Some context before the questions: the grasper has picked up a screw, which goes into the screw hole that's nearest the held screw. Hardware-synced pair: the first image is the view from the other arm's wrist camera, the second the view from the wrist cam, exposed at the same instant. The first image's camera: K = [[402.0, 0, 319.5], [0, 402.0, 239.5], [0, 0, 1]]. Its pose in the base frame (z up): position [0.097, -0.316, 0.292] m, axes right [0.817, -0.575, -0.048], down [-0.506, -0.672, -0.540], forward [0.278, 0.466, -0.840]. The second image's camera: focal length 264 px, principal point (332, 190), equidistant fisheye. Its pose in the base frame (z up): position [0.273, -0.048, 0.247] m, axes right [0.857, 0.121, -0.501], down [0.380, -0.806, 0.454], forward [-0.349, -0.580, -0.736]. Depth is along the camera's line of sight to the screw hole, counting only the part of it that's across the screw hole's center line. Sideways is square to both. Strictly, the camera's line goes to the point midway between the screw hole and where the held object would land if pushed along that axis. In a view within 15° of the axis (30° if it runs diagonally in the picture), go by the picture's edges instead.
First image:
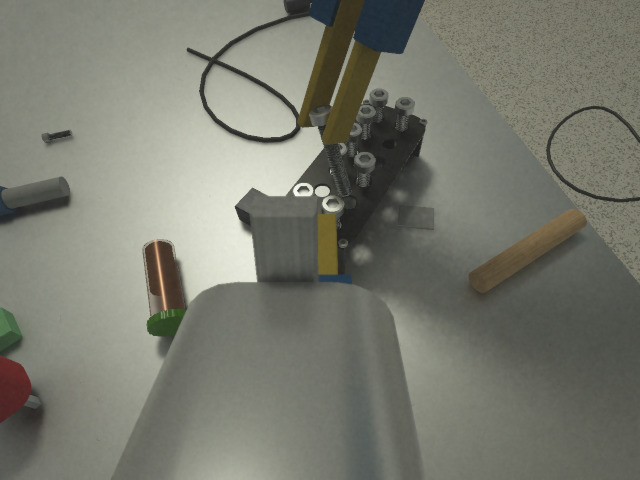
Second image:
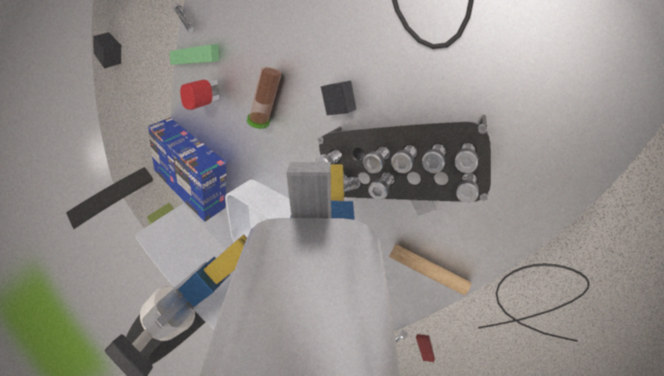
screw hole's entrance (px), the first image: (348, 201)
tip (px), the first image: (345, 192)
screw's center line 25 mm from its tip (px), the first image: (336, 163)
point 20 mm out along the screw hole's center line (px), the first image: (349, 184)
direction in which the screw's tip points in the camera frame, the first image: [0.28, 0.73, 0.63]
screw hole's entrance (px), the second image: (363, 178)
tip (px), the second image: (355, 182)
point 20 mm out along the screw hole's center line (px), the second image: (353, 188)
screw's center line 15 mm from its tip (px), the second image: (348, 184)
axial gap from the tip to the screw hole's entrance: 11.4 mm
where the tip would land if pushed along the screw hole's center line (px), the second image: (360, 176)
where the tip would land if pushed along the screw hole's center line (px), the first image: (345, 202)

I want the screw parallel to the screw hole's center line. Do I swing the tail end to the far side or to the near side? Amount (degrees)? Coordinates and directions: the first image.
15.8° to the near side

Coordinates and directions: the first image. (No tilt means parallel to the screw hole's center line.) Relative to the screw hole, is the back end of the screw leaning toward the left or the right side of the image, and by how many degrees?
Toward the left side, 14.3 degrees

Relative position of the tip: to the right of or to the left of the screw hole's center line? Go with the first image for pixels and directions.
left

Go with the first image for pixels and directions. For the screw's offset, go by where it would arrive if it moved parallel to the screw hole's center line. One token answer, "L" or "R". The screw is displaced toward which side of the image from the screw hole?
L

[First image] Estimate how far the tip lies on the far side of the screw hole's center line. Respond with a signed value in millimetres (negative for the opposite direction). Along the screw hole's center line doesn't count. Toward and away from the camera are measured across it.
-0.9
